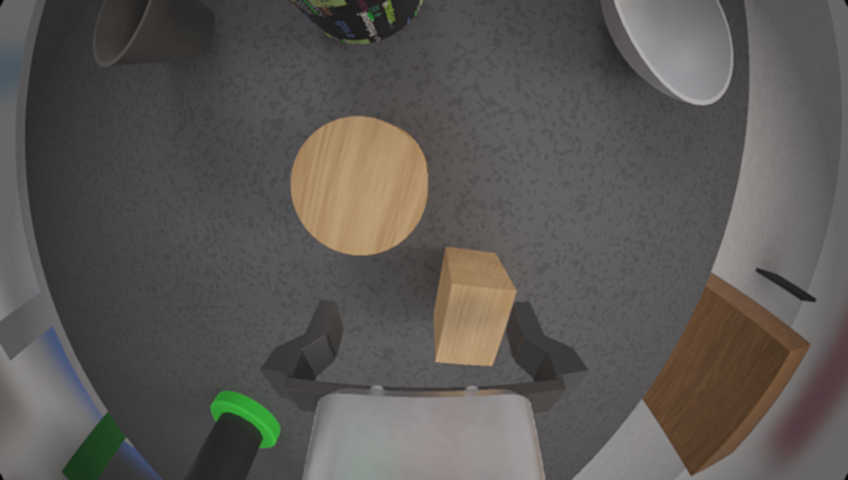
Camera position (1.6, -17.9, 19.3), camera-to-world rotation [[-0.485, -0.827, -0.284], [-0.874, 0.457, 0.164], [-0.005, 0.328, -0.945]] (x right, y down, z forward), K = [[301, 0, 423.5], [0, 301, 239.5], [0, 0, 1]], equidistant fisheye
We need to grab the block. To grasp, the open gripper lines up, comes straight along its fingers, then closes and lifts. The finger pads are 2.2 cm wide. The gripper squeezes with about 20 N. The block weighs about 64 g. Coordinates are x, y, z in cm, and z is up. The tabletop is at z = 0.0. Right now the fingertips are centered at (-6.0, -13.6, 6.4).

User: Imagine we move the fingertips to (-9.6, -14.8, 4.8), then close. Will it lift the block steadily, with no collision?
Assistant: Yes
